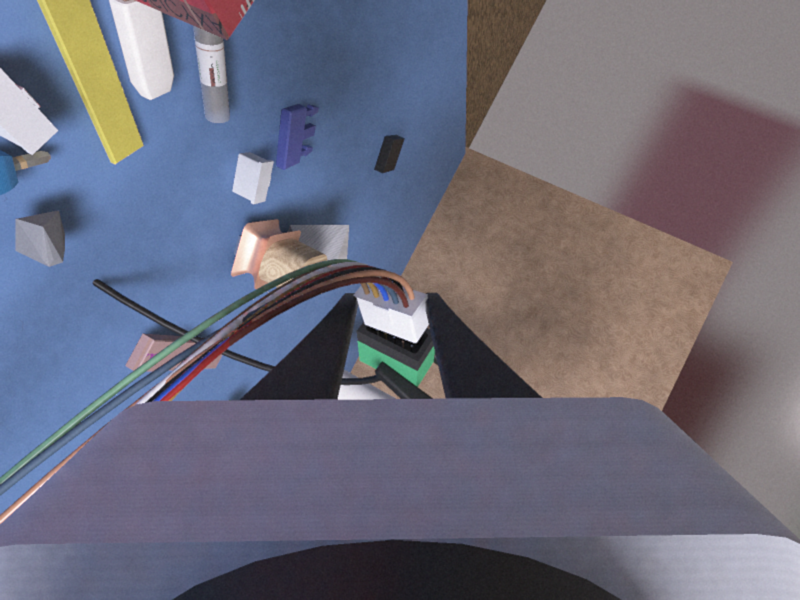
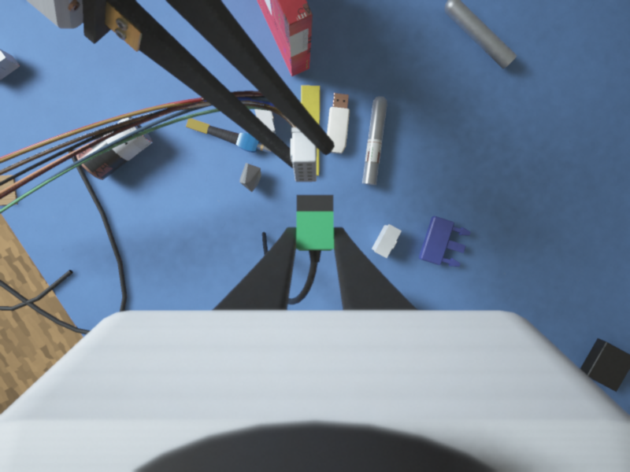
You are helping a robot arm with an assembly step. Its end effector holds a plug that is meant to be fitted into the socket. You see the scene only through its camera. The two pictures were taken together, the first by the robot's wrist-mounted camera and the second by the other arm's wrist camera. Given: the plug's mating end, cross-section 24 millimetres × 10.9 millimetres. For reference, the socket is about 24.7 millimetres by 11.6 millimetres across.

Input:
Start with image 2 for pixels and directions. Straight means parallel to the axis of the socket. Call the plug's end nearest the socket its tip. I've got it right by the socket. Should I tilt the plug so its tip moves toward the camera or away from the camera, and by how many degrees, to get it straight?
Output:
Tip away from the camera, 10.5°
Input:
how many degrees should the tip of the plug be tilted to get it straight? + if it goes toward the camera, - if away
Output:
-10.5°
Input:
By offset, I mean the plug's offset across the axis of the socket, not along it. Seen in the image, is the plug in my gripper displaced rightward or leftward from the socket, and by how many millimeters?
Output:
Leftward, 5 mm
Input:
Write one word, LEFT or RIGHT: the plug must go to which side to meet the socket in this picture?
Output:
RIGHT
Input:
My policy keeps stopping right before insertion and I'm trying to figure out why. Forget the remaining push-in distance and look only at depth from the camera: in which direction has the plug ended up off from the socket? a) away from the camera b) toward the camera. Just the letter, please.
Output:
b
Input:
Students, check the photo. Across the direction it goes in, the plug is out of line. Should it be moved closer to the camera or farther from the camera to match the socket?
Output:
Farther
